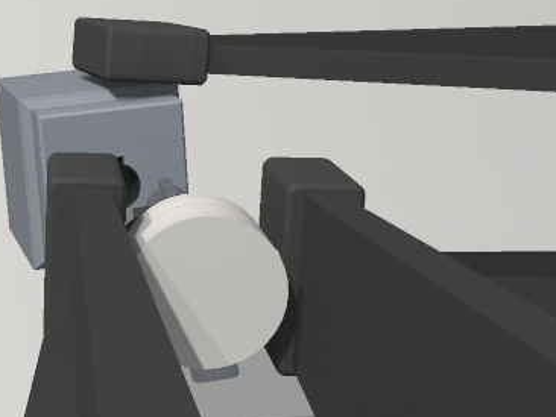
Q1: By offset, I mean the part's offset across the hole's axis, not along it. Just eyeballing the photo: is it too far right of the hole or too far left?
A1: It's too far right.
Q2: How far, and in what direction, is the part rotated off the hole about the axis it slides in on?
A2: 4 degrees counterclockwise
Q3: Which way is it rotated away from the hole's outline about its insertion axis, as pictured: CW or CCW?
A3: CCW
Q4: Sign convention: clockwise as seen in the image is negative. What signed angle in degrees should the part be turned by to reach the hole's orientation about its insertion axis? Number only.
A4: -4
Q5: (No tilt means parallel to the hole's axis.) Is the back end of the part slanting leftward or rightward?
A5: It slants leftward.
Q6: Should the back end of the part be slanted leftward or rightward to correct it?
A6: It should be slanted rightward.
